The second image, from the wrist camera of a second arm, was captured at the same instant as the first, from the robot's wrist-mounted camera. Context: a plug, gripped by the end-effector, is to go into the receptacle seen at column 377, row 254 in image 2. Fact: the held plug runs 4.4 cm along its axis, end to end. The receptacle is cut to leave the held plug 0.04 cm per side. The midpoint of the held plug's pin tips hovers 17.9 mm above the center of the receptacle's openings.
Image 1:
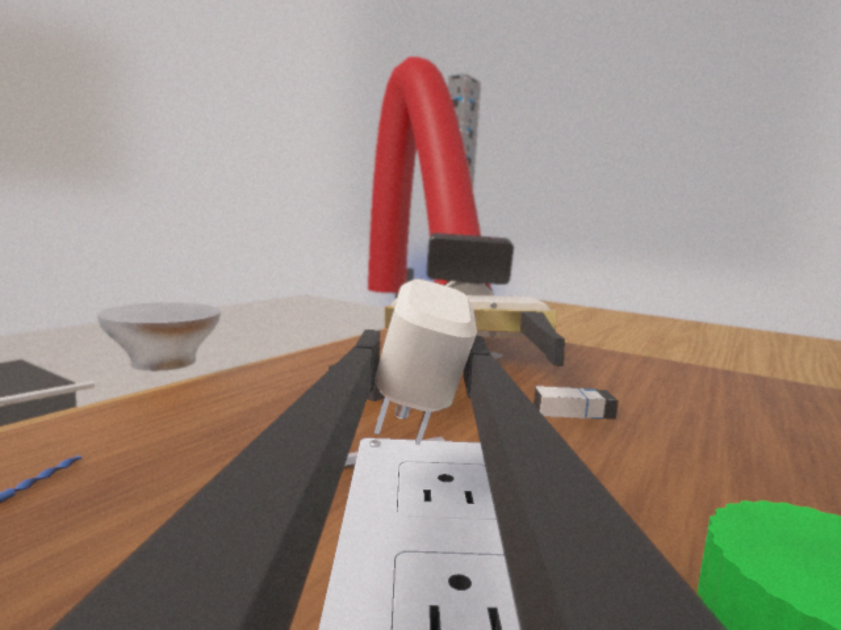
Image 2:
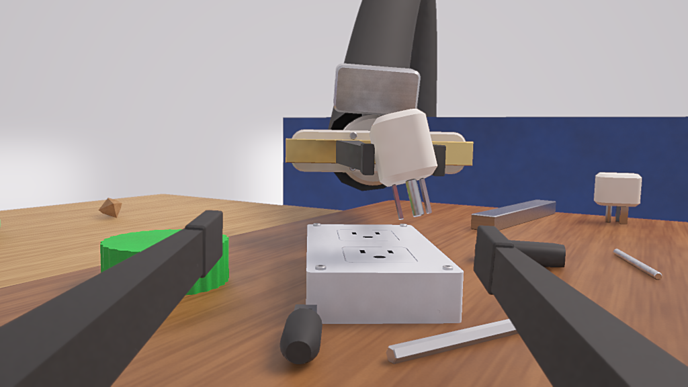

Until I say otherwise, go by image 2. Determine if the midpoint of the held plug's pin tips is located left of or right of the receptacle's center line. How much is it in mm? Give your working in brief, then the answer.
Tip at [416, 216], receptacle at [377, 254]
Gap along the axis ≈ 17.9 mm
Pushed straight in, it lands at [415, 256]
Its miss has a component of 37.8 px right
Scale that way ≈ 2.28 px/mm
Offset = 37.8 / 2.28 = 16.6 mm
So: 16.6 mm right
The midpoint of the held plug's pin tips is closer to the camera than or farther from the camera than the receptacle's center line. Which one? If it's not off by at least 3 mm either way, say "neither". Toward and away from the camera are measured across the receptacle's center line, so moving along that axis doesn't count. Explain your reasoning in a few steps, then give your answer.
Image 2: tip at [416, 216], receptacle at [377, 254]
Image 1: tip at [399, 425], receptacle at [447, 487]
Let g be the gap along the axis, d the offset away from image 2's camera, and s the offset to the right in image 2
s ≈ 16.6 mm
In image 2 it looks 16.9 mm out along the axis: 0.98 g + 0.21 d - 0.01 s = 16.9
In image 1 it looks 17.3 mm out along the axis: 0.87 g - 0.49 d + 0.03 s = 17.3
Solving: g = 17.9 mm, d = -2.4 mm
So: neither
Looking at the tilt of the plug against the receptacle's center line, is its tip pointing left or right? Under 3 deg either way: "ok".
Right
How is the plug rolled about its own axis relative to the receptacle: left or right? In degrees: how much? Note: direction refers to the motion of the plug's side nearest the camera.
2 deg left
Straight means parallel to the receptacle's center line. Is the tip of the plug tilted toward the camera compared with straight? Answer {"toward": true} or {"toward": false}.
{"toward": true}
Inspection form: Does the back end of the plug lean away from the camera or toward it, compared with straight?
The back end leans 8° away from the camera.
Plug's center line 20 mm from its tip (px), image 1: [416, 370]
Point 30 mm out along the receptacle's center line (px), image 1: [453, 396]
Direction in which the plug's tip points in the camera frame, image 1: [-0.28, 0.90, 0.34]
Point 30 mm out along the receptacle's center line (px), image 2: [379, 187]
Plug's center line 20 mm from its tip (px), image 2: [406, 171]
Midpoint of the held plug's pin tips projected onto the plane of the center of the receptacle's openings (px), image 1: [396, 477]
